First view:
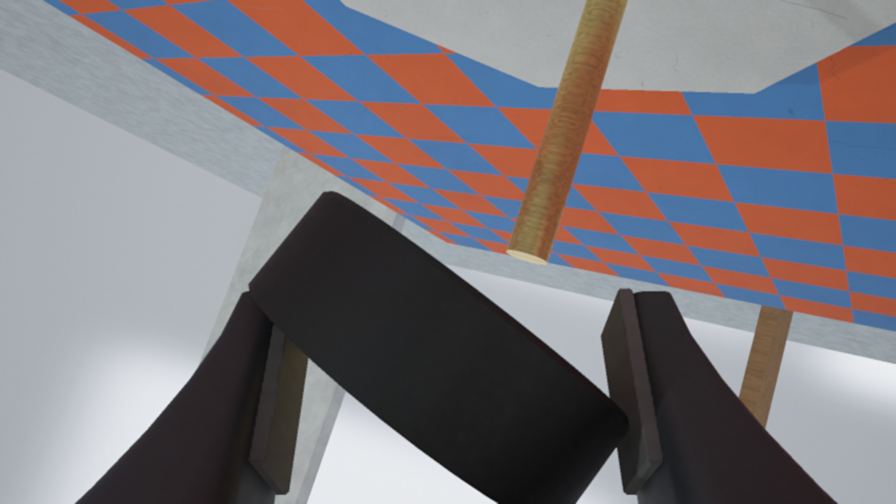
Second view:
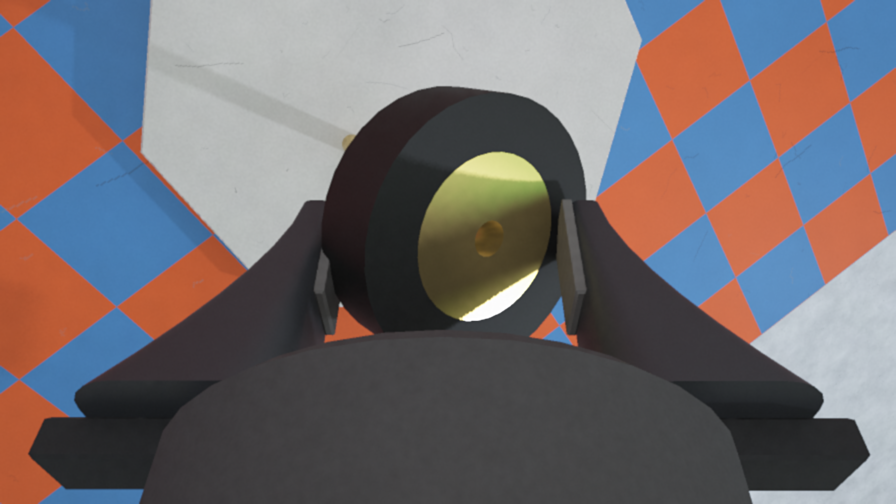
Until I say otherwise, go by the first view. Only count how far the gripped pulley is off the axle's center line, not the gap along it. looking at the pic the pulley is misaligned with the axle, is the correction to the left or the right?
to the right

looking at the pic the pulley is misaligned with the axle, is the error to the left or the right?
to the left

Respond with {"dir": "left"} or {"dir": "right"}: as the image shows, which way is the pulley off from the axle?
{"dir": "left"}

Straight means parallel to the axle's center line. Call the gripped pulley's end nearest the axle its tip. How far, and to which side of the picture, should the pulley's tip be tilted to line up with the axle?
20° to the left

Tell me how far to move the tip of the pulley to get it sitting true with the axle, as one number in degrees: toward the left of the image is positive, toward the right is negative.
20°

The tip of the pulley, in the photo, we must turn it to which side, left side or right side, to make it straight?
left
